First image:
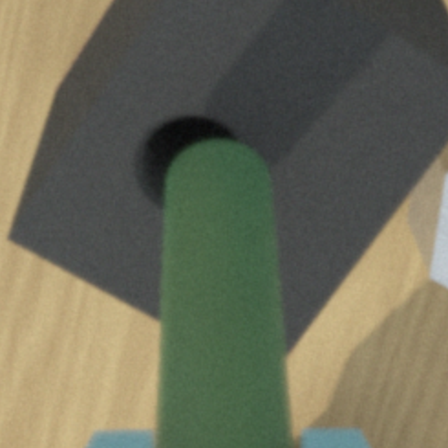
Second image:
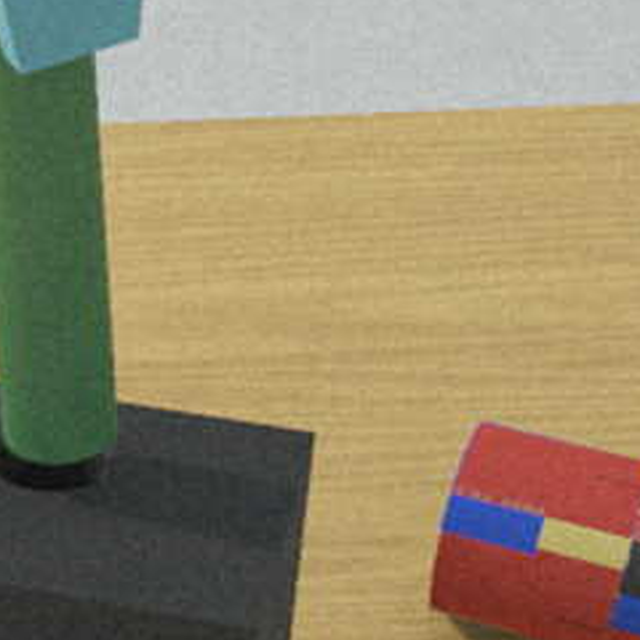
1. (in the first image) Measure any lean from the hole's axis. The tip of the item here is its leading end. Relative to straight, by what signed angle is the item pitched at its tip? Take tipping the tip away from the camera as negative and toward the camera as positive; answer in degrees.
+6°

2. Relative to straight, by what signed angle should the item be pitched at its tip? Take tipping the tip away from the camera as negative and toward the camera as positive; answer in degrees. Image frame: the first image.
-6°

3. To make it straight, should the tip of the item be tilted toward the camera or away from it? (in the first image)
The tip should be tilted 6° away from the camera.

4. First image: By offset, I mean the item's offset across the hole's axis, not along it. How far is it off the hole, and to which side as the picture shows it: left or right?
3.2 mm to the right

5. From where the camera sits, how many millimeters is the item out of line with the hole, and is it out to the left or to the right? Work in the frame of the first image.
3.2 mm, to the right

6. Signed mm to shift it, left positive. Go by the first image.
3.2 mm

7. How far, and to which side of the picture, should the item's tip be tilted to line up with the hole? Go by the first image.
2° to the right
